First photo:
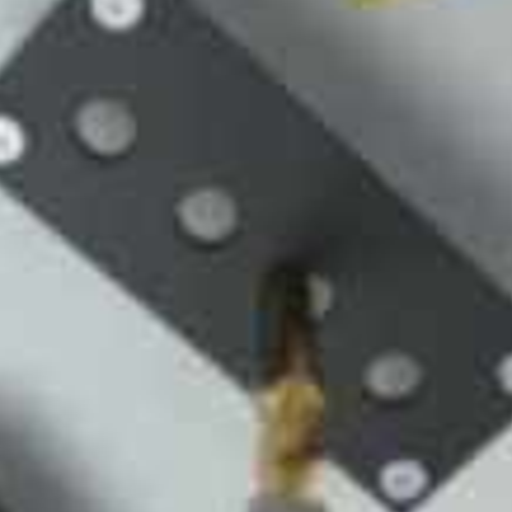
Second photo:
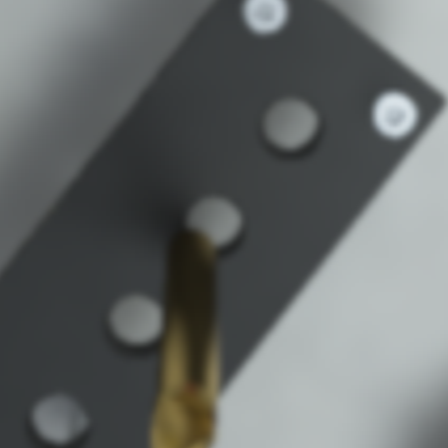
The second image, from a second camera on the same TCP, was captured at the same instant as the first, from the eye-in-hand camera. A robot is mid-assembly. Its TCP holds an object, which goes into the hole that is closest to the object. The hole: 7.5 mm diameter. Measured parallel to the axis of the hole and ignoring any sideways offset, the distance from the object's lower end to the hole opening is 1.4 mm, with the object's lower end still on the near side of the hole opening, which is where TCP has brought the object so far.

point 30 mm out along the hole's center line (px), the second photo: (214, 354)
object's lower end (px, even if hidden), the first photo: (286, 284)
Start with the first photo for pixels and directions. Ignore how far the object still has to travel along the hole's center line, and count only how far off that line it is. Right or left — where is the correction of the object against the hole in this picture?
Right
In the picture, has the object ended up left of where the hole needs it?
Yes
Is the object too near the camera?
Yes
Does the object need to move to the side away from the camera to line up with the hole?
Yes
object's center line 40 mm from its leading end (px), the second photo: (185, 443)
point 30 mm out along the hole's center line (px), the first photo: (309, 404)
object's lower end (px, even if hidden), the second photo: (191, 252)
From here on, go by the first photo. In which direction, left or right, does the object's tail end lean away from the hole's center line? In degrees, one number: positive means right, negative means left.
0.0
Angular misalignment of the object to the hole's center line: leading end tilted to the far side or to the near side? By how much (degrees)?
far side, 0.1°
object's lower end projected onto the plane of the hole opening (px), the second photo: (191, 246)
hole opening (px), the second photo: (213, 227)
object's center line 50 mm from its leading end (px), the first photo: (290, 472)
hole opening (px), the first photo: (304, 302)
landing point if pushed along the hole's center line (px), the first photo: (286, 280)
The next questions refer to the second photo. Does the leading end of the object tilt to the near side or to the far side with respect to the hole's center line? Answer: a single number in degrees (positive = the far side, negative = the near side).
0.0
